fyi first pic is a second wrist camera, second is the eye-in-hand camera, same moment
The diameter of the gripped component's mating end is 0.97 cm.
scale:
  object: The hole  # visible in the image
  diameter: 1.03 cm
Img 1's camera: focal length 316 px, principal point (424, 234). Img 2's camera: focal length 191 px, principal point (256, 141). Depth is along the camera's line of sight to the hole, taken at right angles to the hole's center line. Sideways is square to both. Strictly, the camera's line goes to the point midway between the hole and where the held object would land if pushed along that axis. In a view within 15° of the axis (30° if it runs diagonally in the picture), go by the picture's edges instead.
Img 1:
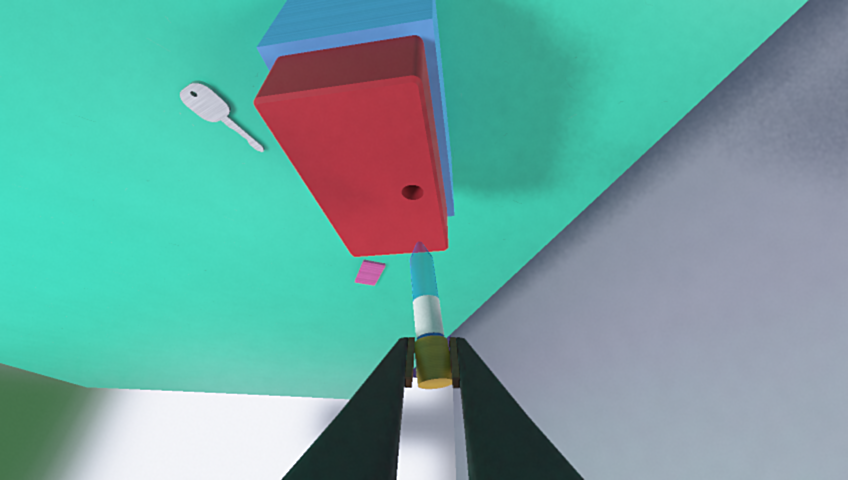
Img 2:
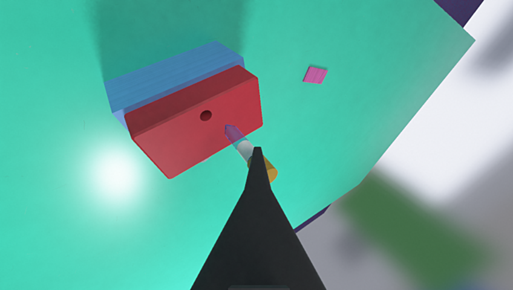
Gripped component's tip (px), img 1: (419, 243)
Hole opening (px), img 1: (412, 192)
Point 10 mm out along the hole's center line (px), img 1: (411, 209)
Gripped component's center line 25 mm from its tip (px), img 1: (425, 294)
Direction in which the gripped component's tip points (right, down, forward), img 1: [-0.10, -0.77, 0.63]
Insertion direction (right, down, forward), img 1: [0.01, -0.82, 0.57]
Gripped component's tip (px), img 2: (226, 125)
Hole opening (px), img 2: (206, 115)
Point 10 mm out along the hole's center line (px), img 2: (211, 122)
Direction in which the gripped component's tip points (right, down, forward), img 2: [-0.50, -0.53, 0.68]
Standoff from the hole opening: 23.8 mm
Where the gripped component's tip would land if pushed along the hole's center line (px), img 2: (212, 109)
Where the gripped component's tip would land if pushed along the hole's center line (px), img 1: (420, 201)
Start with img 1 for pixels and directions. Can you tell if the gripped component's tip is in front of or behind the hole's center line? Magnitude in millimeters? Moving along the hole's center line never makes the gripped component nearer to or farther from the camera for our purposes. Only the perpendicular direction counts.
Behind, 5.8 mm
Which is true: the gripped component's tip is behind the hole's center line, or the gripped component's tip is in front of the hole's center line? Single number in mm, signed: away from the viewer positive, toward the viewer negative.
5.8
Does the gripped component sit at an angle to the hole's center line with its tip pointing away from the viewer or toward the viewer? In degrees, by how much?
Away, 5°
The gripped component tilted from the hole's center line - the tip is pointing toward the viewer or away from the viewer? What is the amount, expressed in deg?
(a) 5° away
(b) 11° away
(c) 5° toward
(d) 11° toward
a
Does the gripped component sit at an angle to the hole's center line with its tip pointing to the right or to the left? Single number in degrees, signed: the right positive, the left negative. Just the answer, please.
-6
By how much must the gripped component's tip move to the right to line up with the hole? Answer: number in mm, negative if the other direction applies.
-3.7
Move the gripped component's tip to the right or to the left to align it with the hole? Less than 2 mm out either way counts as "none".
Left
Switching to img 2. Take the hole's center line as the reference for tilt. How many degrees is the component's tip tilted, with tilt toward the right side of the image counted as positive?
2°
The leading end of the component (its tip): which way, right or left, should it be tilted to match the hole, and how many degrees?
Left, 2°
